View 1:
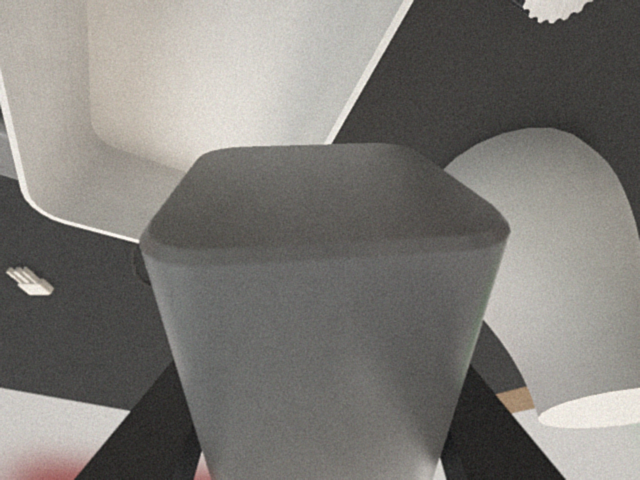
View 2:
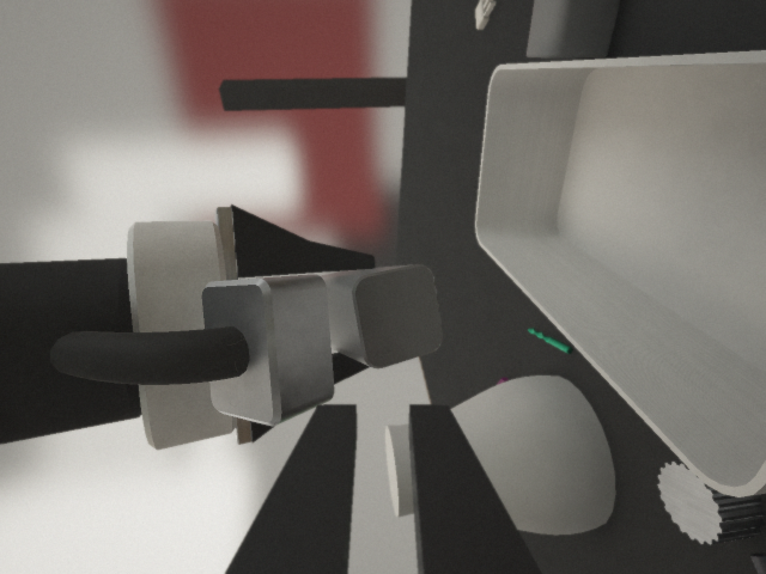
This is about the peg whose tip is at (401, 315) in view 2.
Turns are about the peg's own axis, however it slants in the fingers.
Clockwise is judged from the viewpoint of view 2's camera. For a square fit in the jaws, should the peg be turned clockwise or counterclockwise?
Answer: clockwise
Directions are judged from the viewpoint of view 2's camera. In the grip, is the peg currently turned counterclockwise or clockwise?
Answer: counterclockwise
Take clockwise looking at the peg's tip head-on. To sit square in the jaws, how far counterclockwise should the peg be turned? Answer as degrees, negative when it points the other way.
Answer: -6
